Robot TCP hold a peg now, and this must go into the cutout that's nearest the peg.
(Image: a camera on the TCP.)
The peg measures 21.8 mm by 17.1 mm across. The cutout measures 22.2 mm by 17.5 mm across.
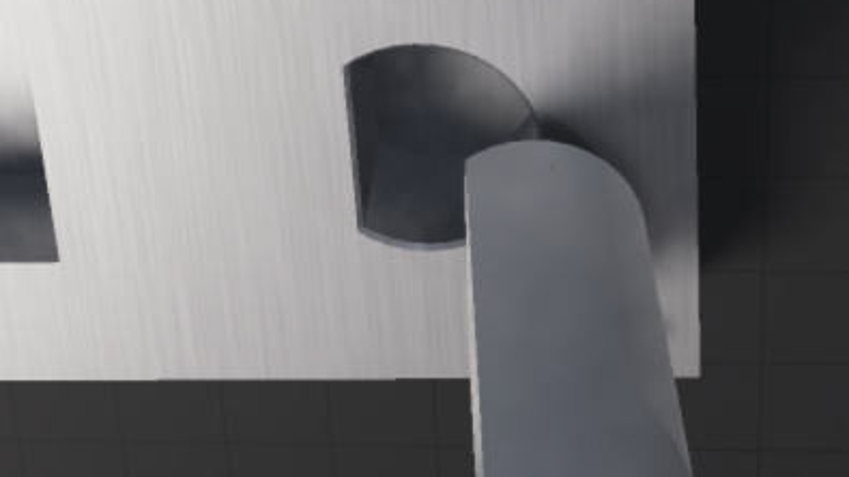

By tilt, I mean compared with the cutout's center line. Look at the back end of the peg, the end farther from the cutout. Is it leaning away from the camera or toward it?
Toward it
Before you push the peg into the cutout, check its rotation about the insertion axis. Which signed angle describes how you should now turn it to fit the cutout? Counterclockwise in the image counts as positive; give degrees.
+3°
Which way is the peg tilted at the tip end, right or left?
Left
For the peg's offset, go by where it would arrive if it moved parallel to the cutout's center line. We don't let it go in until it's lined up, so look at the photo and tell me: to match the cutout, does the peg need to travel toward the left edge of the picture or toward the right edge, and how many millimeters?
Toward the left edge, 11 mm
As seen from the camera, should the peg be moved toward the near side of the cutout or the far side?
near
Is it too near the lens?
No
